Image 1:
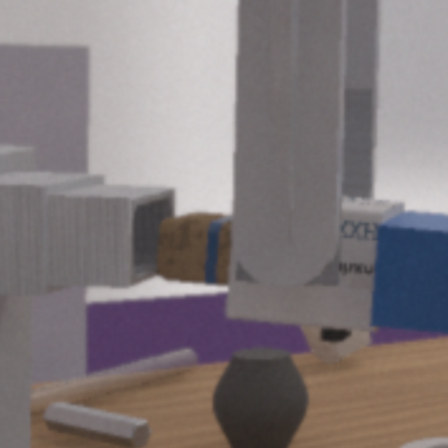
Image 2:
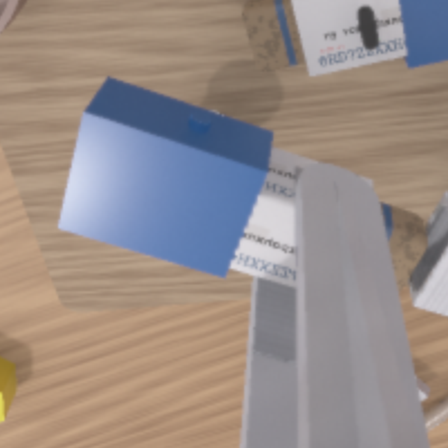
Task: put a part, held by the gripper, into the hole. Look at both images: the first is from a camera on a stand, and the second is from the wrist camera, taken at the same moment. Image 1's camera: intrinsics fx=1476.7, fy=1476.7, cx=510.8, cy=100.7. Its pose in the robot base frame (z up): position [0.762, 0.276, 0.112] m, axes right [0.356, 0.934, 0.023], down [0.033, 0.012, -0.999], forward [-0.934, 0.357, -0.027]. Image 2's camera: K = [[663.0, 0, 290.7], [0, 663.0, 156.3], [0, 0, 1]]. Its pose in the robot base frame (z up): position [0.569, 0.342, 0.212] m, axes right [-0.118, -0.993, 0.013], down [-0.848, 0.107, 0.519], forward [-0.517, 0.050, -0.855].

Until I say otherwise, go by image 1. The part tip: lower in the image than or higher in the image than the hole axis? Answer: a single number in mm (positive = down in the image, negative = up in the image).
+1.7

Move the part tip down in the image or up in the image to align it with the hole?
up

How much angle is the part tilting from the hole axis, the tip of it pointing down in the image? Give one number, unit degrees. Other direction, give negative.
-3

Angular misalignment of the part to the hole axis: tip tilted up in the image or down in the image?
up

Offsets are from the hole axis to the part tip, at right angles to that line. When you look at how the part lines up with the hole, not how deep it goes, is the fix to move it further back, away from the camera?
No

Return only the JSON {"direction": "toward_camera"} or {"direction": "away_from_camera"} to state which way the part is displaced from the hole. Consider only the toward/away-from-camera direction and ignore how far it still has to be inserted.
{"direction": "away_from_camera"}

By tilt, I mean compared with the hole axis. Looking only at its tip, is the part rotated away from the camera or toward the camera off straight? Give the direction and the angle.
Toward the camera, 2°

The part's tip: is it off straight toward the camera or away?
Toward, by 2°.

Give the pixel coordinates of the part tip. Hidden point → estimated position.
(173, 244)

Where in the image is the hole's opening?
(154, 235)

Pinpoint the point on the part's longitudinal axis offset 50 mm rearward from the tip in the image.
(407, 266)

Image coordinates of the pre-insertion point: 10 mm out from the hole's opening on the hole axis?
(201, 237)

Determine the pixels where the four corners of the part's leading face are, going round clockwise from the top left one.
(160, 220), (189, 212), (185, 266), (155, 278)

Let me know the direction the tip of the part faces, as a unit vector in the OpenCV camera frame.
[-0.99, -0.08, 0.10]

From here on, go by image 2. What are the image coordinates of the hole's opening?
(429, 247)

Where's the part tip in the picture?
(410, 256)

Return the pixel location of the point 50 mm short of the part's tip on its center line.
(236, 201)

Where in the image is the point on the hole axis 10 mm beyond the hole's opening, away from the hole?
(395, 237)

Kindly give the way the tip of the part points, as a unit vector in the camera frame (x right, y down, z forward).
[0.94, 0.31, 0.14]

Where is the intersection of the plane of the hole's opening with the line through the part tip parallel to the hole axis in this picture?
(416, 258)

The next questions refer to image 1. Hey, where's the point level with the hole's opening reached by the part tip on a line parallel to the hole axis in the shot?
(164, 244)

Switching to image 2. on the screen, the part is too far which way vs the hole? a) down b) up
a

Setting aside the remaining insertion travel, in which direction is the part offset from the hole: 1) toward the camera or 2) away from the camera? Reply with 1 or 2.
2

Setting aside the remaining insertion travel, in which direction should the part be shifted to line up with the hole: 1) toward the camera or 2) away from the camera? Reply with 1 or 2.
1

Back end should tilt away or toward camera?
toward

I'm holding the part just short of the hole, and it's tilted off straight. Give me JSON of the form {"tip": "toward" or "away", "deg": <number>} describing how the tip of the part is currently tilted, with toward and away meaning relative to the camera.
{"tip": "toward", "deg": 3}
